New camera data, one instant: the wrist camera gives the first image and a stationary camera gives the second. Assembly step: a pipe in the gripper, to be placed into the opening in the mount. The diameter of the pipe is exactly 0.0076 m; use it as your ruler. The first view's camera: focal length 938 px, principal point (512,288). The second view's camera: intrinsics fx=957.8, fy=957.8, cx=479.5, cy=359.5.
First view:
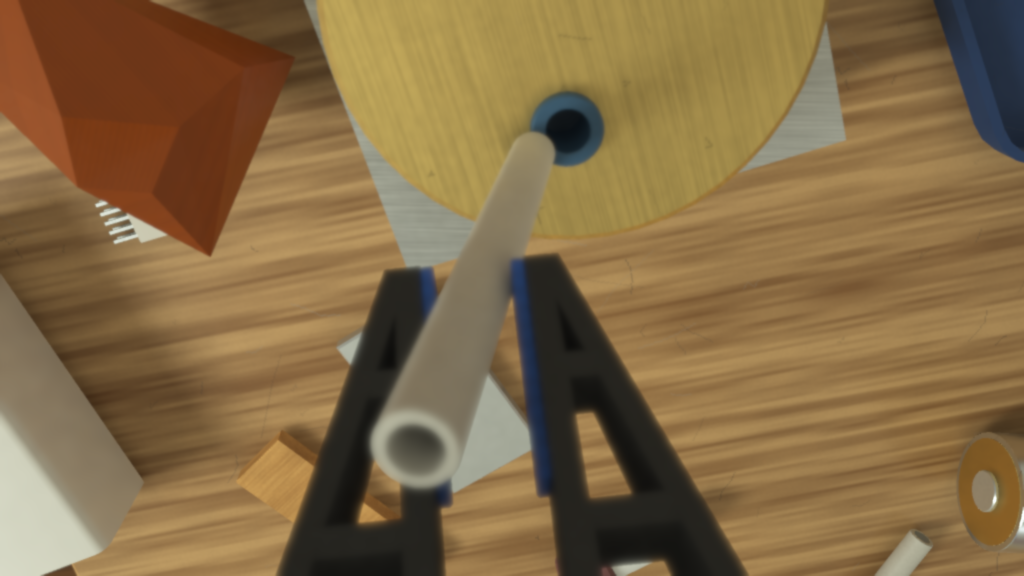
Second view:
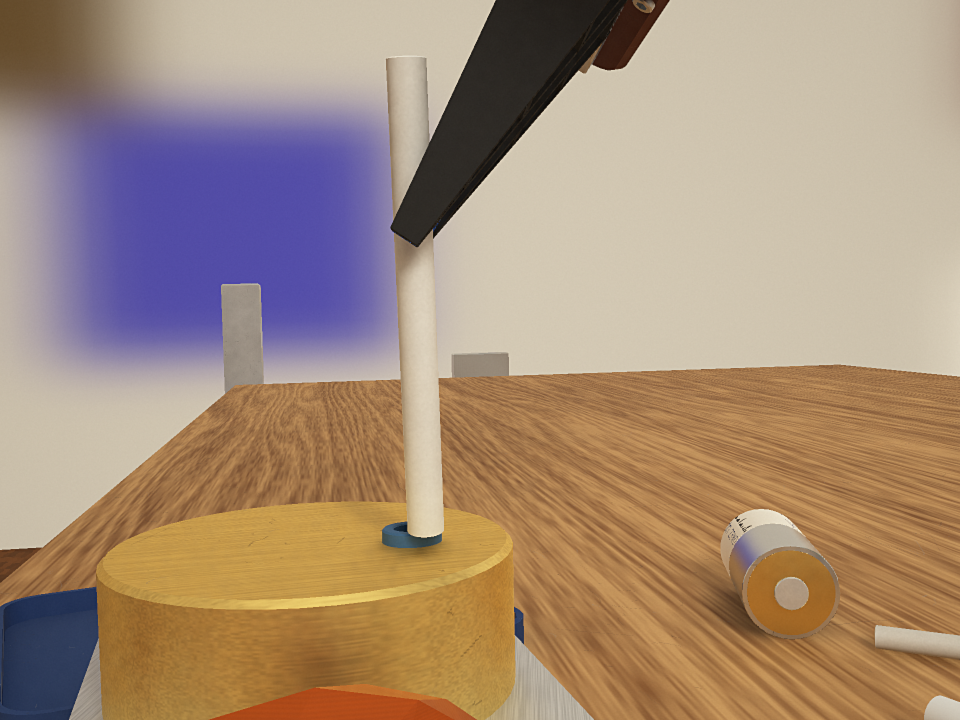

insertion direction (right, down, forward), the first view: [-0.04, -0.40, 0.92]
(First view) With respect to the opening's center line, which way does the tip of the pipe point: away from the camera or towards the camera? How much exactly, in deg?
3° away
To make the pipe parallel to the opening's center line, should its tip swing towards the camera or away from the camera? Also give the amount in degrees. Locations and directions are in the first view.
3° towards
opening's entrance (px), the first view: (568,131)
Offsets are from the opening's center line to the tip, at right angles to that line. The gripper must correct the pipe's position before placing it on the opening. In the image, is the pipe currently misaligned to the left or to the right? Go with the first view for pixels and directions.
To the left
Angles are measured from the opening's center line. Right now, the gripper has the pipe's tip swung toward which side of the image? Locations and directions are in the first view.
Right
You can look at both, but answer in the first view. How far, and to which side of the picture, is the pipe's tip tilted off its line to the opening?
9° to the right
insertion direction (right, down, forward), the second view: [0.02, 1.00, 0.05]
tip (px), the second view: (425,530)
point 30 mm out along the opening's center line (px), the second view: (408,388)
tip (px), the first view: (533,153)
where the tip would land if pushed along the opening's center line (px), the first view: (532,152)
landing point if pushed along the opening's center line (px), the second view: (426,533)
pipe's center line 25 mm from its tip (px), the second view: (421,414)
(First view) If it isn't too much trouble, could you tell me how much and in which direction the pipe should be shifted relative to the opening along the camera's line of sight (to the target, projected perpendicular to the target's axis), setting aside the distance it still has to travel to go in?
1.6 mm toward the camera
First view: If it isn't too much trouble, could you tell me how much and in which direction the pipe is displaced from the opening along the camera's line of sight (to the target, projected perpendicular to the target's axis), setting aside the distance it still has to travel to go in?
1.6 mm away from the camera
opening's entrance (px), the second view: (411,527)
